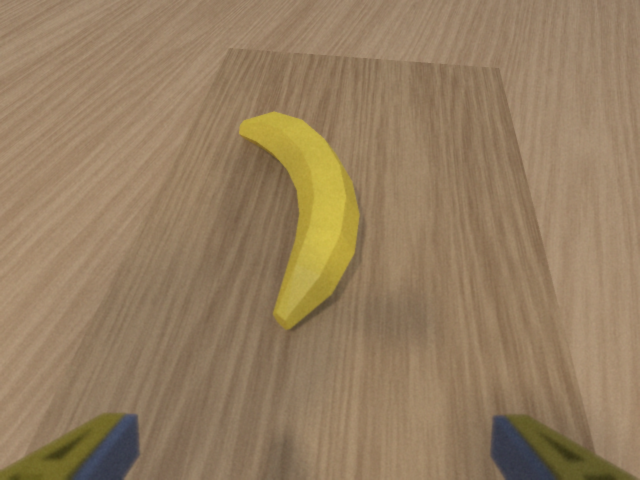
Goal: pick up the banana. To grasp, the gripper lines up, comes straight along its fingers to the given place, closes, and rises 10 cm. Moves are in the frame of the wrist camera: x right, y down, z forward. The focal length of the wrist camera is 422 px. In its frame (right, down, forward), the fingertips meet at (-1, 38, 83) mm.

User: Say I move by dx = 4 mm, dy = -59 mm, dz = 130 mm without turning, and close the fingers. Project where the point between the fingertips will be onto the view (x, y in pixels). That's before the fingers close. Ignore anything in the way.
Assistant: (326, 199)

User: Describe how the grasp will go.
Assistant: It's held firmly, and lifts cleanly.
